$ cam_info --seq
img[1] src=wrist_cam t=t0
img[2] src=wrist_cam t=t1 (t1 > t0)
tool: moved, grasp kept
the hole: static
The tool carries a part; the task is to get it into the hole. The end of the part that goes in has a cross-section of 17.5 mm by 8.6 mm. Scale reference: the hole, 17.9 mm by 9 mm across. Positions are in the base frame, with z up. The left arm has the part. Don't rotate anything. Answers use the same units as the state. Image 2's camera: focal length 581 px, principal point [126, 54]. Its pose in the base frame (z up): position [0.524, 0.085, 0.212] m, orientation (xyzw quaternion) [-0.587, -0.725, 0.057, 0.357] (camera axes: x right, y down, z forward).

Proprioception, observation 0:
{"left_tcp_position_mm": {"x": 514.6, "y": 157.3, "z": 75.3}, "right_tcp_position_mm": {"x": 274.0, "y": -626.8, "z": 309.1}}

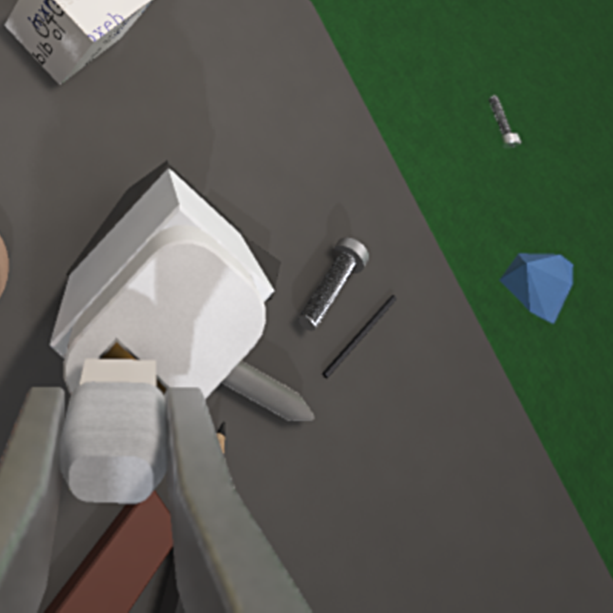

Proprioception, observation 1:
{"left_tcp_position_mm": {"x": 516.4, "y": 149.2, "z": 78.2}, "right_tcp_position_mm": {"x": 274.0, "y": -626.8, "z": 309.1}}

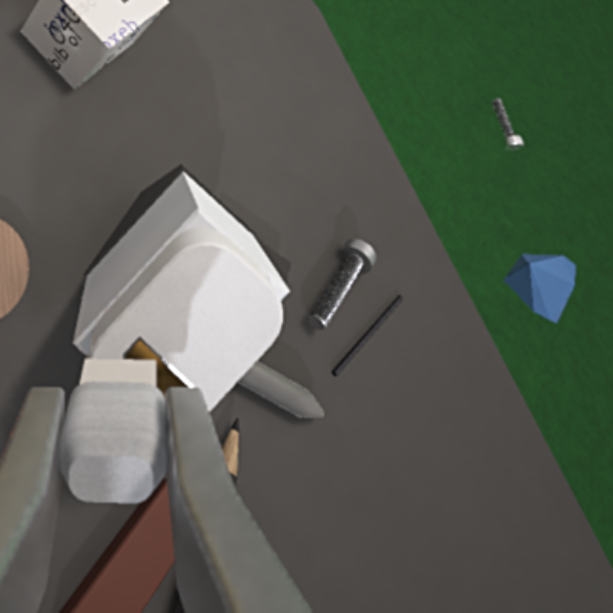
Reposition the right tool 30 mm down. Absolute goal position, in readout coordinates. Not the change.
{"x": 274.0, "y": -626.8, "z": 279.1}
